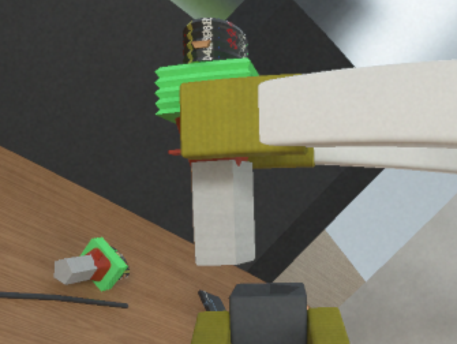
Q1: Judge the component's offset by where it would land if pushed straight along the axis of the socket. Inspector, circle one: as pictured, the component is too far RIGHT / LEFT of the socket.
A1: Left
